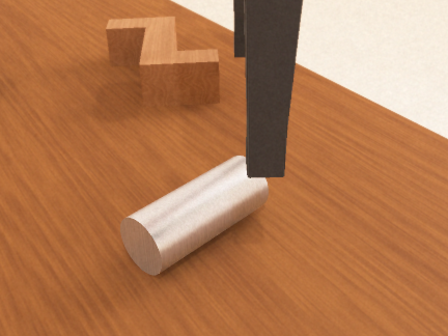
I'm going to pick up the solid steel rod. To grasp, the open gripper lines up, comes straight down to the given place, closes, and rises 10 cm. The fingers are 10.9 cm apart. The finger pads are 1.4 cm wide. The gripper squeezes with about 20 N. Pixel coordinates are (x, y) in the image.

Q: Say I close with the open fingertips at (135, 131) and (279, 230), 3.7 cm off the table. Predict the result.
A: The fingers miss it, and close on air.
